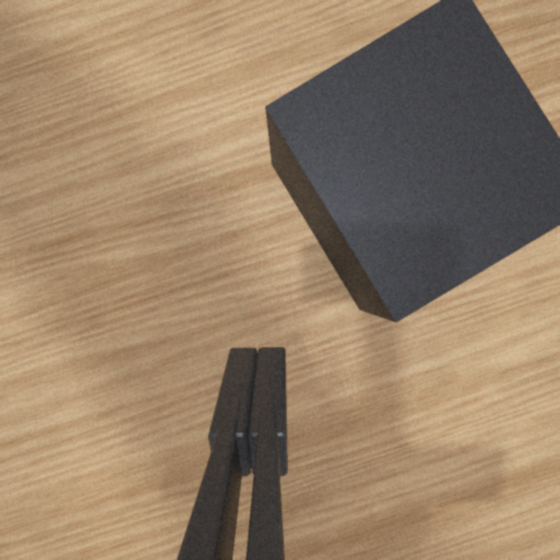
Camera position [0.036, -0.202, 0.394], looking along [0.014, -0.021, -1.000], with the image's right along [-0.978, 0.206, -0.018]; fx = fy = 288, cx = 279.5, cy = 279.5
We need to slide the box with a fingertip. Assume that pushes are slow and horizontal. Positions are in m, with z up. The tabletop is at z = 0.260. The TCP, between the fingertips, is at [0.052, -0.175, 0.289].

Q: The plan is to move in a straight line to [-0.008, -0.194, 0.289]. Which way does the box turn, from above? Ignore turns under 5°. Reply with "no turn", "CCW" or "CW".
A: CCW

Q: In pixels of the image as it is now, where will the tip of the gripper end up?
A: [408, 279]

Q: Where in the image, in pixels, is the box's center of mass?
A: [401, 179]

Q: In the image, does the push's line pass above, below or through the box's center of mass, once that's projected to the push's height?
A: Below it

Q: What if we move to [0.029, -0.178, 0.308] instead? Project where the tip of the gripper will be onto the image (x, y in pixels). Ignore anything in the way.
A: [325, 359]
